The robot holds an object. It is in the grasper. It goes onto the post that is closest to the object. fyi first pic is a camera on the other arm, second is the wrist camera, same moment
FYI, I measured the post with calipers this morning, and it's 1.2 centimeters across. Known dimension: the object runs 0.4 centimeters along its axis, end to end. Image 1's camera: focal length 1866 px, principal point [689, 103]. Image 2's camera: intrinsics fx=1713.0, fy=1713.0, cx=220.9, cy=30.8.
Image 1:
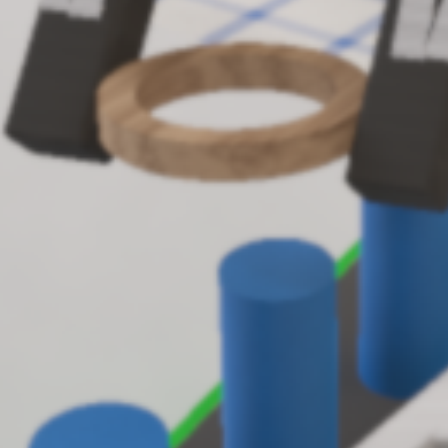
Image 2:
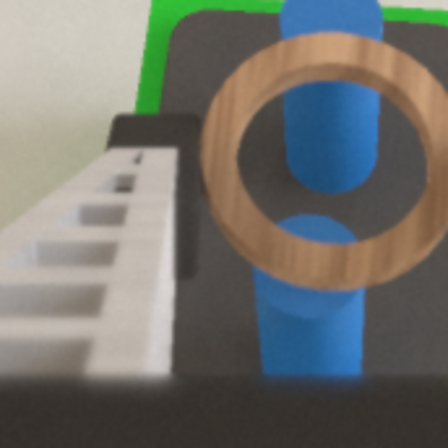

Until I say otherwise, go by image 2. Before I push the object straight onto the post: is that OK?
No. Swing the object's top 3° left and 5° to the far side, pivoting on its bottom. Move the object 2.8 mm to the near side. Then push it straight on.
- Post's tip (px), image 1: [277, 268]
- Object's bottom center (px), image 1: [238, 127]
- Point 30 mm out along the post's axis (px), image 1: [272, 3]
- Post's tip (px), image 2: [308, 265]
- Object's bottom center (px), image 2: [331, 167]
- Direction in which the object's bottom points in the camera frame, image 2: [0.00, 0.45, 0.89]
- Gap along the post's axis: 17.4 mm
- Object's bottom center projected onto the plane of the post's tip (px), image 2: [331, 241]
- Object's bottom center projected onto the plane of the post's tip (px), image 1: [243, 277]
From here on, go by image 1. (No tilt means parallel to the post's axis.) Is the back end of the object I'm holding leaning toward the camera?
No.
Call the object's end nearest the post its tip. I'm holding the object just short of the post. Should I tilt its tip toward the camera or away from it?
Away from the camera.
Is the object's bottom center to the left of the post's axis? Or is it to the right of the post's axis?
Left
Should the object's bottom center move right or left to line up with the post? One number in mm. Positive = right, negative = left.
3.4
